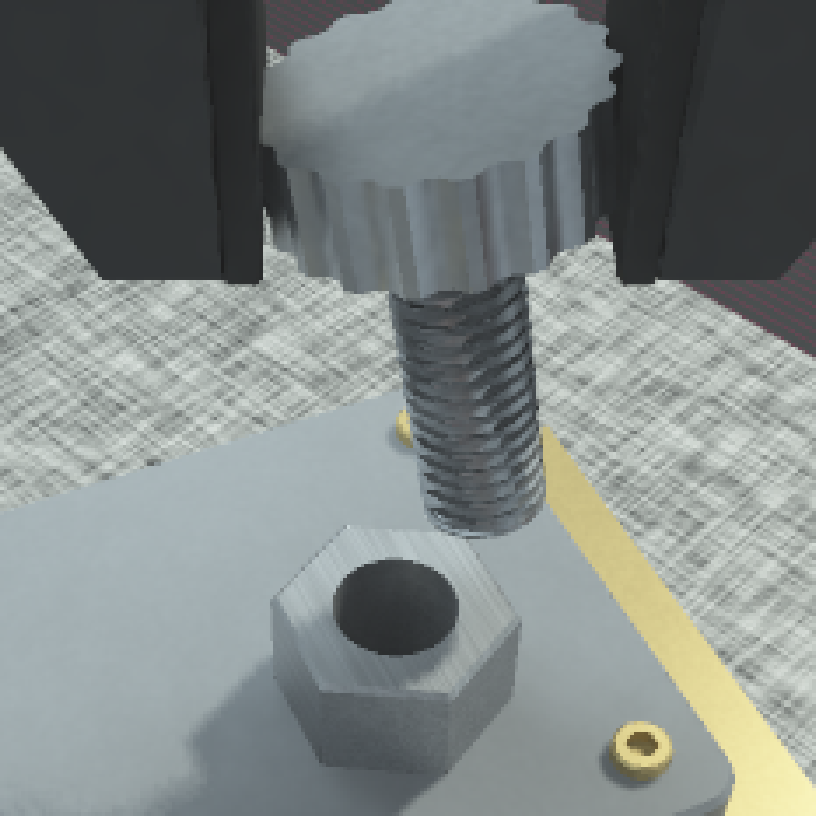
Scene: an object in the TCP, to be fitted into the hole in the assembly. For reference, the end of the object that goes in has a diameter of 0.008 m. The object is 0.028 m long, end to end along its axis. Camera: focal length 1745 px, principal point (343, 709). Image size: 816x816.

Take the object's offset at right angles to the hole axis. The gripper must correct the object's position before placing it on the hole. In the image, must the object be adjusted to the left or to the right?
To the left
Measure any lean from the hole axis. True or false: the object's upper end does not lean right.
true
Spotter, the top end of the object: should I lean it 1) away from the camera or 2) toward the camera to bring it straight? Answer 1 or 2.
2
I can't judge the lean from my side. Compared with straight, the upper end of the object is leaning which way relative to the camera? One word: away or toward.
away
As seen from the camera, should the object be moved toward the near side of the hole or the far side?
near
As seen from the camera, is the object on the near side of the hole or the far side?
far
